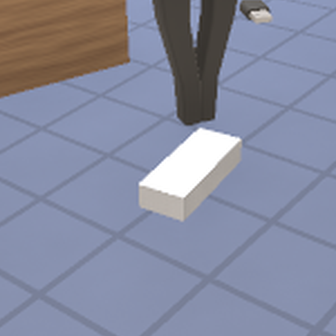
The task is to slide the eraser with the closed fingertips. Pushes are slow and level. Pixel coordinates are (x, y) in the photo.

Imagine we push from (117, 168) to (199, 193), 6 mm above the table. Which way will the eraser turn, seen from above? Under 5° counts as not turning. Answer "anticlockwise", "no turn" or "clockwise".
anticlockwise
